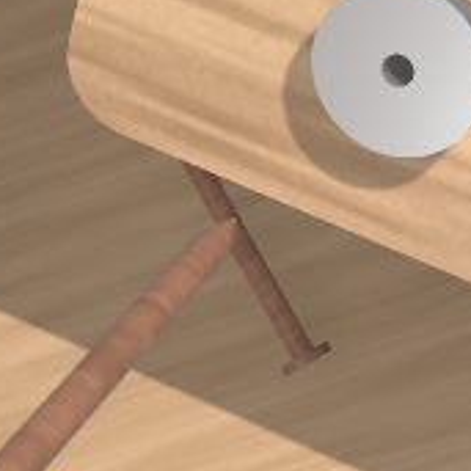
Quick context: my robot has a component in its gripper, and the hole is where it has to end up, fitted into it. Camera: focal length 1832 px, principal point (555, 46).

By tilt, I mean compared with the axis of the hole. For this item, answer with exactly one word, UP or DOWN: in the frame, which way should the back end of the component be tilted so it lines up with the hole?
UP
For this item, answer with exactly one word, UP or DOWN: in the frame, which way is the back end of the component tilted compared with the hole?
DOWN
